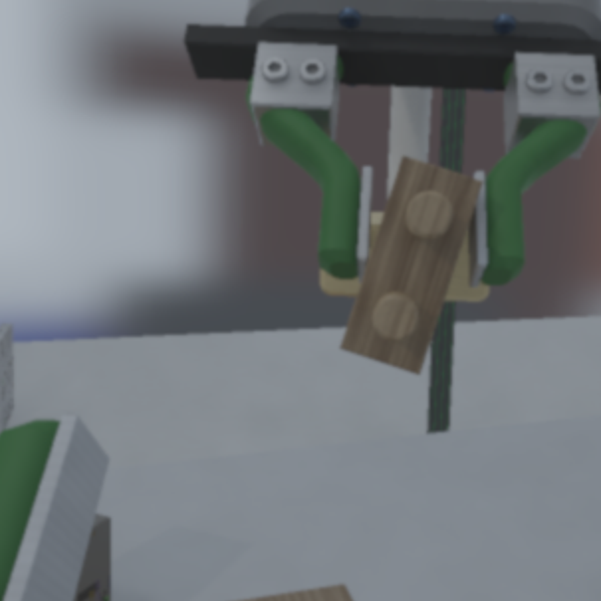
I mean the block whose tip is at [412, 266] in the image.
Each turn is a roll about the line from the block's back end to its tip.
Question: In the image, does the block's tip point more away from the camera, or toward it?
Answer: toward
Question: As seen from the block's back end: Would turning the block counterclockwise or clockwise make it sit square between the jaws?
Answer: clockwise
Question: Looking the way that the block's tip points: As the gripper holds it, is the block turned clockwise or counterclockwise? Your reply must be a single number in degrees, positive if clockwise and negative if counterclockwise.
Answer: -16
